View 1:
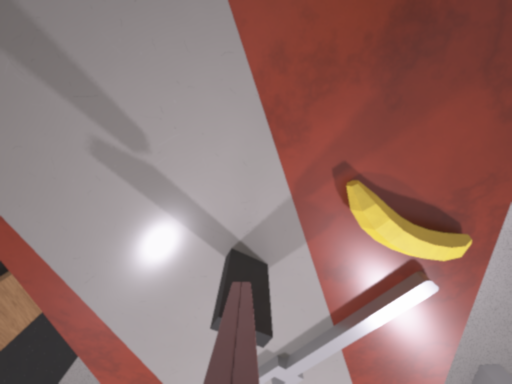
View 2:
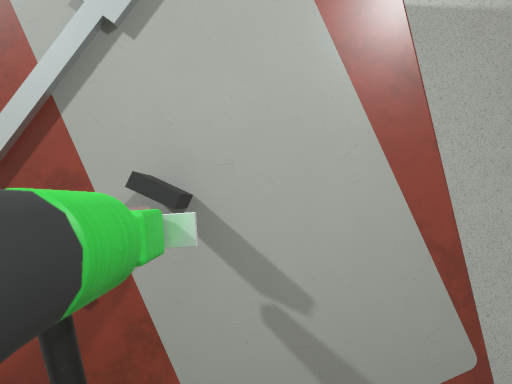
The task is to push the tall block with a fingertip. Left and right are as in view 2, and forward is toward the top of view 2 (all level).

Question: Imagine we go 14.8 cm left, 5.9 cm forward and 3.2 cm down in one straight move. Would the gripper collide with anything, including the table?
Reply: No
